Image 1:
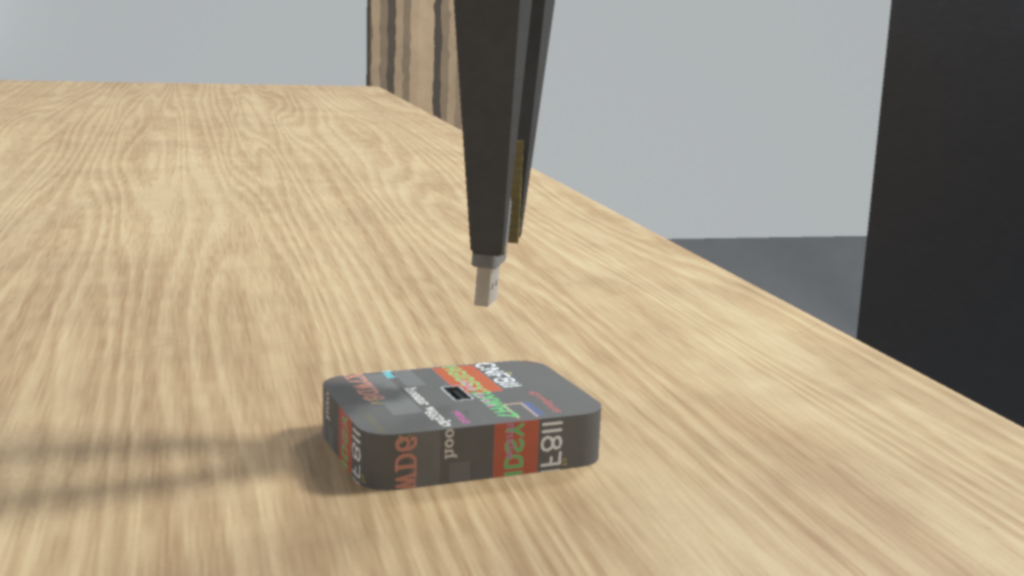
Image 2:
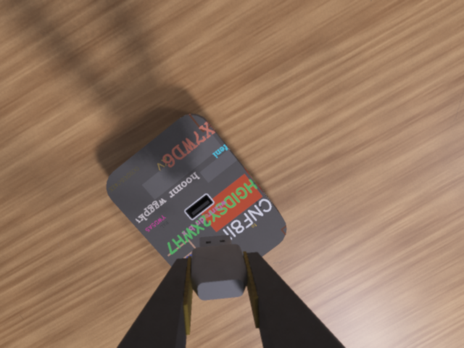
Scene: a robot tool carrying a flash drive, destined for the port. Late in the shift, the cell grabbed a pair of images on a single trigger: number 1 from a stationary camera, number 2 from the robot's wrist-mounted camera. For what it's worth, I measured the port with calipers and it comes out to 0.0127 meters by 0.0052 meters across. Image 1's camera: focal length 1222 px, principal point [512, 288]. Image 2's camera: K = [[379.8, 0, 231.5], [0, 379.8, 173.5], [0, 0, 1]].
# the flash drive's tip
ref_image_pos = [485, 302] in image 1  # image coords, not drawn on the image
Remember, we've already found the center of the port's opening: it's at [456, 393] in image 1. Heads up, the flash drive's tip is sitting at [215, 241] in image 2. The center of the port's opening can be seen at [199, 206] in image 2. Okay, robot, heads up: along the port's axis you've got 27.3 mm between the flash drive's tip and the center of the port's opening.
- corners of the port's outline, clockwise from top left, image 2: [184, 211], [206, 194], [213, 202], [192, 219]
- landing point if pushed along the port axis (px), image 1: [482, 388]
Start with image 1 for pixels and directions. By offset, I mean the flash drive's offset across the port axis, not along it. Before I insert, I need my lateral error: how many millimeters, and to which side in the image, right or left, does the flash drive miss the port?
8 mm, right
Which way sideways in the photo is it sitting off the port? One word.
right
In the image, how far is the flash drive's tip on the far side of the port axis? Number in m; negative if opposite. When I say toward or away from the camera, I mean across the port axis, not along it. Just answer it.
+0.005
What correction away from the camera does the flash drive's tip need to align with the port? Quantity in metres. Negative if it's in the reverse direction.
-0.005
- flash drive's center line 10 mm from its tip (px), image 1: [488, 269]
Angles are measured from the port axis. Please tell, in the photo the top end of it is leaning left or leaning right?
right
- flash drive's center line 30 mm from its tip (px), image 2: [219, 280]
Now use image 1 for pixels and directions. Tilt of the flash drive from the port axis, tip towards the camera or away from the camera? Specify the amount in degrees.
towards, 1°
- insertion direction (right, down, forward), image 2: [-0.06, -0.20, 0.98]
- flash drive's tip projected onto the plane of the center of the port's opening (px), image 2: [214, 219]
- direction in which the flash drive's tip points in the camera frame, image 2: [-0.09, -0.24, 0.97]
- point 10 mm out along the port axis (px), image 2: [198, 213]
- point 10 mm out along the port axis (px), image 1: [457, 361]
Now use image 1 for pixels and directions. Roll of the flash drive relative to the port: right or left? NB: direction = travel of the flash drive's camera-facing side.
left
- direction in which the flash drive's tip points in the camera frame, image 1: [-0.09, 0.97, 0.21]
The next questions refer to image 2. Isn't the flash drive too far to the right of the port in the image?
Yes
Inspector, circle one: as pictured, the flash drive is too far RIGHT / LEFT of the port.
Right
